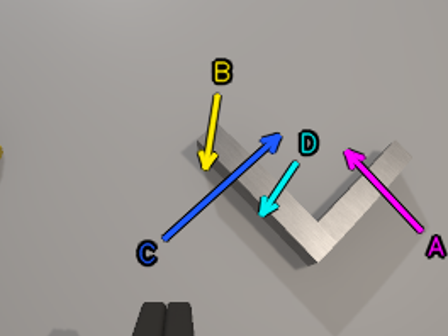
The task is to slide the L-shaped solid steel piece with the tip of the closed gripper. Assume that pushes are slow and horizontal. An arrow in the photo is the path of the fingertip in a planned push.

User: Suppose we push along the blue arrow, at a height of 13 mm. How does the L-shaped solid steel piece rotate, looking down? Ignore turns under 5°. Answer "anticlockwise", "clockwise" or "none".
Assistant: clockwise
